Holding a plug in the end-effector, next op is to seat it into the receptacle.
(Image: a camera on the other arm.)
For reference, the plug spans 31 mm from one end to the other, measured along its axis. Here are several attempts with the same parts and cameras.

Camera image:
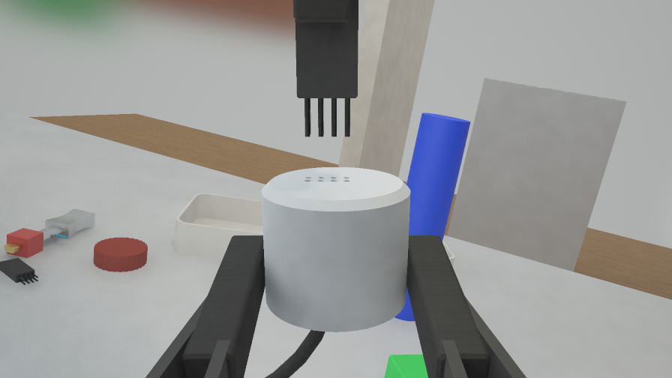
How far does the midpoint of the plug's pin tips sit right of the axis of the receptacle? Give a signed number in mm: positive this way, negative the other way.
0
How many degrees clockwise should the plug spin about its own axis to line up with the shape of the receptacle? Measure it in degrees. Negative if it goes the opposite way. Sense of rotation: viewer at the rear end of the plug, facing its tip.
0
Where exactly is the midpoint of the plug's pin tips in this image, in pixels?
(327, 135)
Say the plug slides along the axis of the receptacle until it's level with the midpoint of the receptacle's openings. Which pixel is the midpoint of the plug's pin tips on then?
(327, 178)

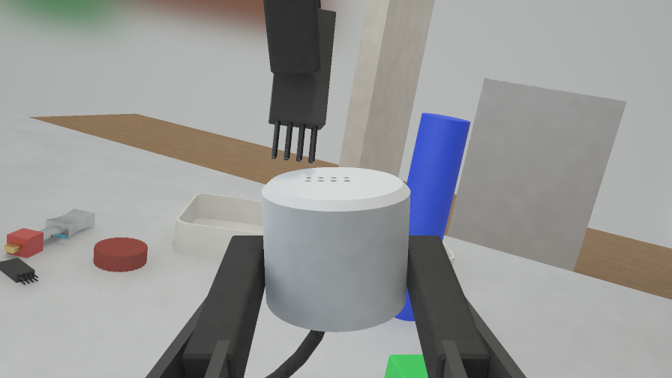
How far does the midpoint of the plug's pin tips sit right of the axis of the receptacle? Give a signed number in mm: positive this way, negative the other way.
-7
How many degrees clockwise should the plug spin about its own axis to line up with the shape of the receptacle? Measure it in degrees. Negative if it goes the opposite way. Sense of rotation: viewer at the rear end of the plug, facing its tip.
+10
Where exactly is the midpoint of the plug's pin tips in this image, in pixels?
(292, 160)
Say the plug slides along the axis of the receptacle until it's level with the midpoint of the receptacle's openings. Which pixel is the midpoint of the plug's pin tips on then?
(293, 175)

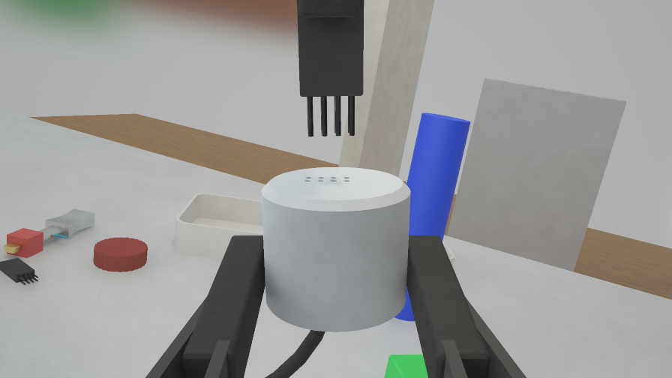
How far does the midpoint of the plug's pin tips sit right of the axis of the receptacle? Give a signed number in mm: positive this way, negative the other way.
+1
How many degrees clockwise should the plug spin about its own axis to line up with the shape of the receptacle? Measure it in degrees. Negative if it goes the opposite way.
+5
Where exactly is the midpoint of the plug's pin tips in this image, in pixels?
(331, 134)
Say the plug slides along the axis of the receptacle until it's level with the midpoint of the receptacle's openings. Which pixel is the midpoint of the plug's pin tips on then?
(331, 183)

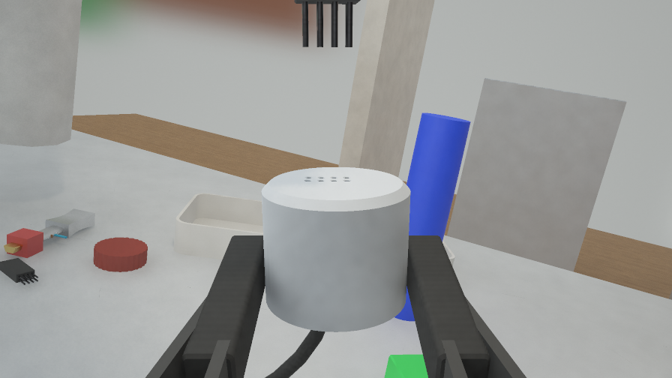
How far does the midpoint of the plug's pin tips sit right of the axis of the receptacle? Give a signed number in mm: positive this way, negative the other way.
0
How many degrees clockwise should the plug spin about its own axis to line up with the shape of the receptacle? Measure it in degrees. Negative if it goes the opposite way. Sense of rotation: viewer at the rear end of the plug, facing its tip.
+5
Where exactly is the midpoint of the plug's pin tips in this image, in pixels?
(327, 47)
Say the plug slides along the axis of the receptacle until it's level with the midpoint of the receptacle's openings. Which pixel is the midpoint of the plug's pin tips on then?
(327, 184)

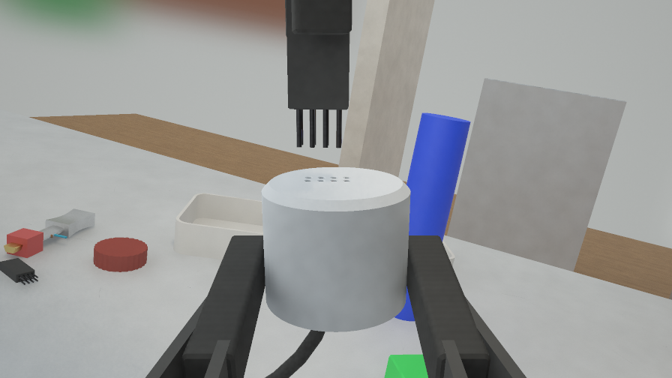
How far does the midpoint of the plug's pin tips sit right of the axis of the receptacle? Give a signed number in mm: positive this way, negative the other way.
-2
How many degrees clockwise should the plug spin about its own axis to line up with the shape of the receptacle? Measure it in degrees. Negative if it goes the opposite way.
-3
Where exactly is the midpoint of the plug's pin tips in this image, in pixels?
(319, 146)
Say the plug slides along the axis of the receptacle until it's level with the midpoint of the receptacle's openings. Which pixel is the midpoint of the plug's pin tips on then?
(319, 178)

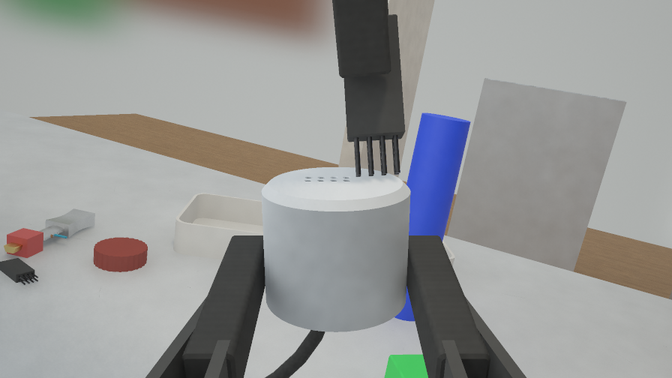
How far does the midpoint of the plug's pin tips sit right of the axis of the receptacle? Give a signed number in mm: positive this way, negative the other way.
+10
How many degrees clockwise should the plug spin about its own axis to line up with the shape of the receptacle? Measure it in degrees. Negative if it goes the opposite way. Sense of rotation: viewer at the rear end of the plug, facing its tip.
-1
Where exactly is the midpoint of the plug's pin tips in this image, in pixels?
(377, 174)
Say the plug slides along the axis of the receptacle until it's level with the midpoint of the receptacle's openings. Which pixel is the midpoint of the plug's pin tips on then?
(377, 179)

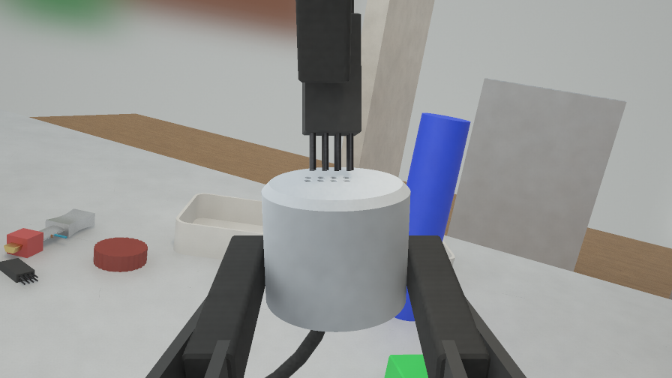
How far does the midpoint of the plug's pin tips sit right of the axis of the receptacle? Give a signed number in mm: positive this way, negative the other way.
+1
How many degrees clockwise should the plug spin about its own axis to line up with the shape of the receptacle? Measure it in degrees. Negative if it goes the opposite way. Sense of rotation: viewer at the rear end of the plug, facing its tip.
+10
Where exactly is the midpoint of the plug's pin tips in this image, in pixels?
(331, 170)
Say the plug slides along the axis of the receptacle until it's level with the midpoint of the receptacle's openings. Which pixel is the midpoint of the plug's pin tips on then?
(331, 176)

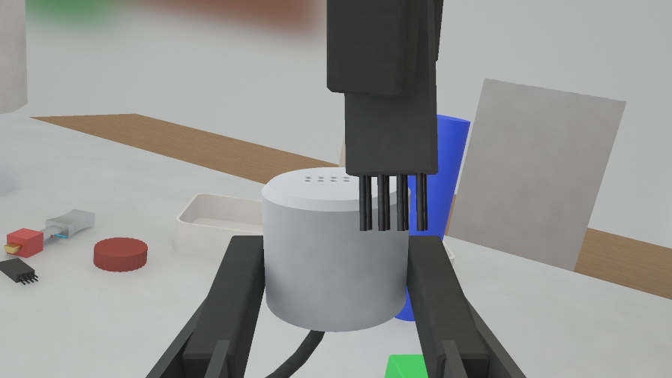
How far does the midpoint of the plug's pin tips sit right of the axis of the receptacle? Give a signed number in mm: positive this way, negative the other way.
+11
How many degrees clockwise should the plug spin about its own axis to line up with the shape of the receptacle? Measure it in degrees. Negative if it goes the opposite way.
-20
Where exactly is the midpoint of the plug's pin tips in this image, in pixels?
(393, 230)
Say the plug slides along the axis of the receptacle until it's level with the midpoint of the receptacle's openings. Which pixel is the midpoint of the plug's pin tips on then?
(393, 238)
